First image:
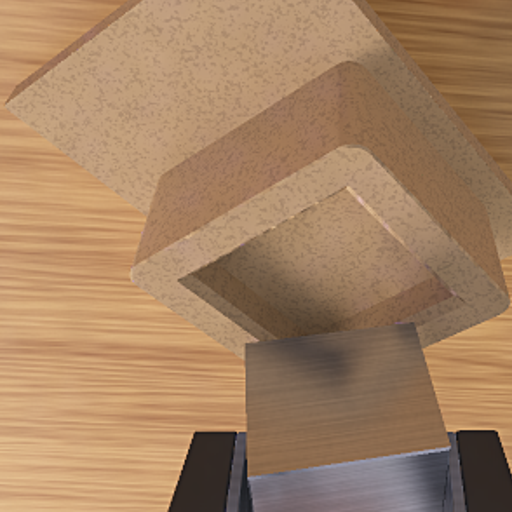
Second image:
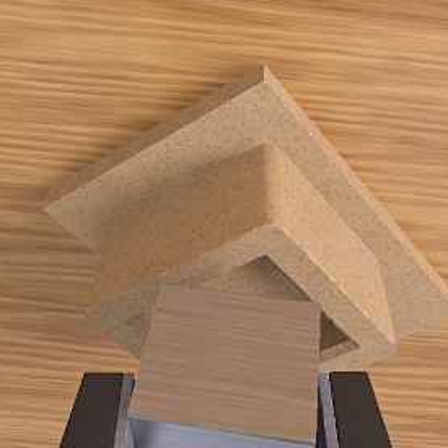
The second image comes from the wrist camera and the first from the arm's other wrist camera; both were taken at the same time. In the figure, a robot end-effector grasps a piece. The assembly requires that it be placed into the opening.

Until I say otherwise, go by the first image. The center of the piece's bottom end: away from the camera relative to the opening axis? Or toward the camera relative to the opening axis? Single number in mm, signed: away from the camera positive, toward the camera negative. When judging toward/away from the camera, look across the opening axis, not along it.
14.5

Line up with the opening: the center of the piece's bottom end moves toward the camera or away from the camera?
toward

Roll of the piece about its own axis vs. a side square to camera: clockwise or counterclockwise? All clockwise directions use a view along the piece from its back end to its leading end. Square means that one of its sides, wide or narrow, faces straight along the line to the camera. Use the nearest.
clockwise

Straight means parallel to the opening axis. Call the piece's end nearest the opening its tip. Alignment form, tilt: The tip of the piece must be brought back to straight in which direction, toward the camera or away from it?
The tip must be brought back 5° toward the camera.

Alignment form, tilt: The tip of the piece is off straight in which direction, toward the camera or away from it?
The tip is off straight by 5° away from the camera.

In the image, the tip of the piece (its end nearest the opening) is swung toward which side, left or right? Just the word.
left

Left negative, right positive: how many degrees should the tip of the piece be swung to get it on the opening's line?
7°
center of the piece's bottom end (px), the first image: [332, 386]
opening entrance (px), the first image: [325, 292]
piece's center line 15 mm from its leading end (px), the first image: [343, 465]
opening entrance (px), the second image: [243, 334]
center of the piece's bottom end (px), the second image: [239, 334]
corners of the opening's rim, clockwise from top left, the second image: [133, 322], [263, 261], [350, 346], [226, 395]
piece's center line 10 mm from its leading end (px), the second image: [232, 385]
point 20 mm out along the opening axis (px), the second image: [243, 426]
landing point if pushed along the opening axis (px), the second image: [239, 292]
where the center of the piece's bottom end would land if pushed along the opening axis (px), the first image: [332, 340]
